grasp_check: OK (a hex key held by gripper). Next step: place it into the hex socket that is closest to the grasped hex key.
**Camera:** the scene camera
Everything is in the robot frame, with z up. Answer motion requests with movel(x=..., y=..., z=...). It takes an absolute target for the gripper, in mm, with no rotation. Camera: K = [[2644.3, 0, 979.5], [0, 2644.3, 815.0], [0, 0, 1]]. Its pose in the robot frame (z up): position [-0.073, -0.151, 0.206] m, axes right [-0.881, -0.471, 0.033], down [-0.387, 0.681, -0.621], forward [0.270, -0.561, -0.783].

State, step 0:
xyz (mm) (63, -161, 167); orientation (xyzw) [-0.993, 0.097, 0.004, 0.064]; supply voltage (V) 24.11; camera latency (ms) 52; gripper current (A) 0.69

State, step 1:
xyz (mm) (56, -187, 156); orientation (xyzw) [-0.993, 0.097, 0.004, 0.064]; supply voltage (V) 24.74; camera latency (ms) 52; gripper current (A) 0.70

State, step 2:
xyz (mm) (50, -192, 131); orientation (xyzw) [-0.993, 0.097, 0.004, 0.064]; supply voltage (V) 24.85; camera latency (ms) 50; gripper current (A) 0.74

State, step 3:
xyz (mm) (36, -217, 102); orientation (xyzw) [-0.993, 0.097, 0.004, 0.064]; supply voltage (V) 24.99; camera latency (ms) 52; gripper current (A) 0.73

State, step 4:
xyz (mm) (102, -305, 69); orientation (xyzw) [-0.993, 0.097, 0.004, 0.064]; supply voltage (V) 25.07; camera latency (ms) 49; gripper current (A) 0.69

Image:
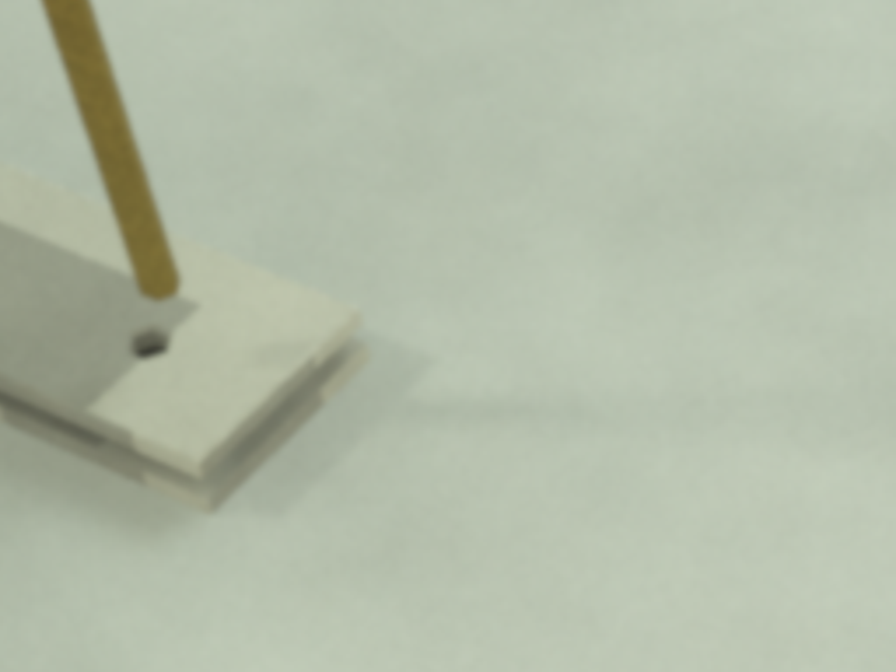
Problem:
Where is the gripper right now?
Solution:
(102, -305, 69)

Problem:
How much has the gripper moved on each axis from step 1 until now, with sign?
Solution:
(46, -118, -87)

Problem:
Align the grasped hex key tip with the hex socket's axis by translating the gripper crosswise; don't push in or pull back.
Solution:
movel(x=106, y=-305, z=69)
